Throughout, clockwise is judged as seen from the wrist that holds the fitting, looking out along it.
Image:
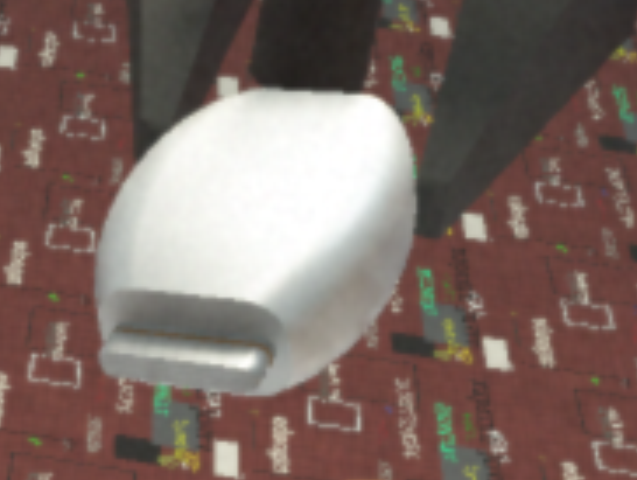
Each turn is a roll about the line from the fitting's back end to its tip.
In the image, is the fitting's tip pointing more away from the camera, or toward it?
Toward

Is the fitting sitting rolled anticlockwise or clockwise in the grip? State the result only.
Clockwise
